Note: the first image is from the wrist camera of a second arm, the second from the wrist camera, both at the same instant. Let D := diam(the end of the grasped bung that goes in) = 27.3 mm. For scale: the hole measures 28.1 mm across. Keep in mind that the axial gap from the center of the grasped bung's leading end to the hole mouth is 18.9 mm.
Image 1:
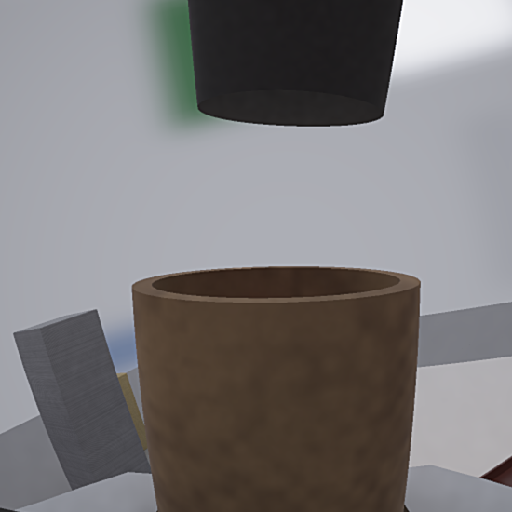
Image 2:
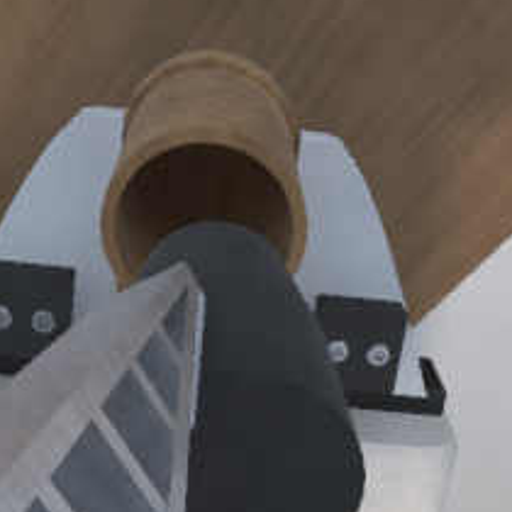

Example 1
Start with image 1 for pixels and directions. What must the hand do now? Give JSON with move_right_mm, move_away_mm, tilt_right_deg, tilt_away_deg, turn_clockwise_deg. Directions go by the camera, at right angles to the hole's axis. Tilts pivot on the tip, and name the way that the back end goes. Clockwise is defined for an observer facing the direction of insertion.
{"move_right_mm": -1.9, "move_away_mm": 1.3, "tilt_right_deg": -3, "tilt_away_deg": 4, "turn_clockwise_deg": 0}
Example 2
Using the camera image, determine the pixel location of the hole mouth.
(275, 278)
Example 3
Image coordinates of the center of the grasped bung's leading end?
(290, 111)
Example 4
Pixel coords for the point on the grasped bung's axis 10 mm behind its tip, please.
(294, 30)
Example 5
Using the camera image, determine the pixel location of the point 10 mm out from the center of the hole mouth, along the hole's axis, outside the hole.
(274, 190)
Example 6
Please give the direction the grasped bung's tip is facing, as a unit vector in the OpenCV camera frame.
[-0.04, 0.98, 0.19]
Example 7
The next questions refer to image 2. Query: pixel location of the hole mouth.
(204, 231)
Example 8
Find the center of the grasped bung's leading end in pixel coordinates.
(214, 289)
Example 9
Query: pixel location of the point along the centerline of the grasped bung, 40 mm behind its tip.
(224, 471)
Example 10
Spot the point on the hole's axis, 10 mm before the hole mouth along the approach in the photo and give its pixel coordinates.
(203, 255)
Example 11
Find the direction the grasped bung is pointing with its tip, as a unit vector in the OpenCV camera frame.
[-0.07, -0.55, 0.83]
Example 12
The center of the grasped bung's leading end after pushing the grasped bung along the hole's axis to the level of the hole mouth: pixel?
(215, 240)
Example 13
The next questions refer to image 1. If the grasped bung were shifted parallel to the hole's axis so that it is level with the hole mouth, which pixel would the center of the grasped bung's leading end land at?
(292, 279)
